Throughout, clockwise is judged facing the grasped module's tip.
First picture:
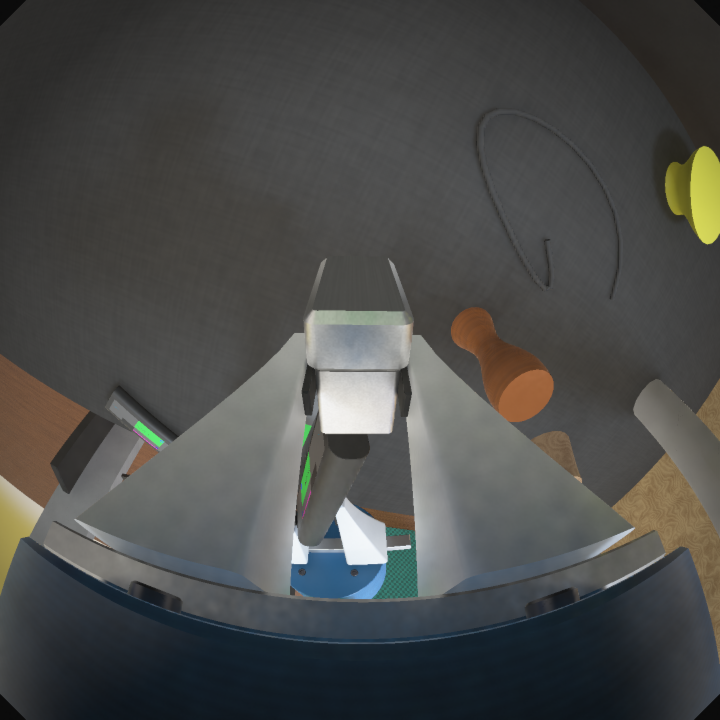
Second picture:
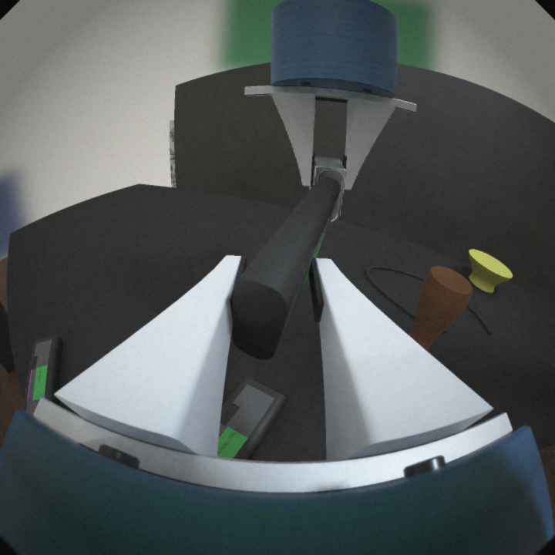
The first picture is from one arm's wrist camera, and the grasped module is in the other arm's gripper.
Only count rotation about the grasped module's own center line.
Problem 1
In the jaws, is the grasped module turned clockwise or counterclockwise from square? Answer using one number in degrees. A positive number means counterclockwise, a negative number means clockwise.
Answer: 8
